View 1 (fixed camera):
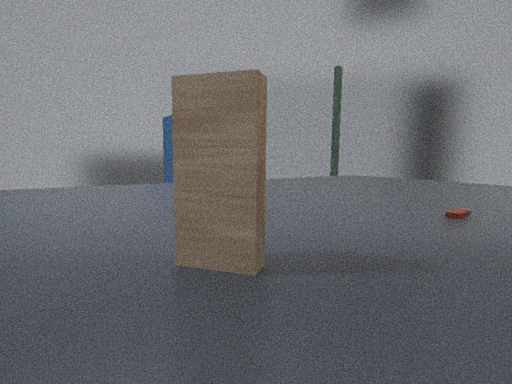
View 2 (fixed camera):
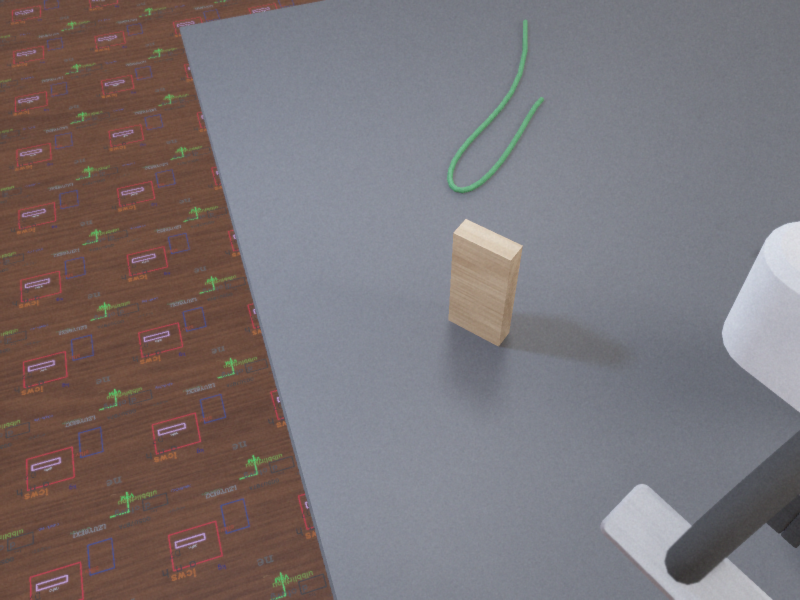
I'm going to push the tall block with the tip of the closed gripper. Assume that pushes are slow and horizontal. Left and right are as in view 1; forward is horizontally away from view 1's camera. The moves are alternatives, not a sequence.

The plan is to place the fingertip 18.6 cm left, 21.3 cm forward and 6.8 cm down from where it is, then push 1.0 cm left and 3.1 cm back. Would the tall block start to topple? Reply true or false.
true

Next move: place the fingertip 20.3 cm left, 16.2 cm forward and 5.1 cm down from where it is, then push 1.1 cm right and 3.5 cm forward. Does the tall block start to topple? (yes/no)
yes
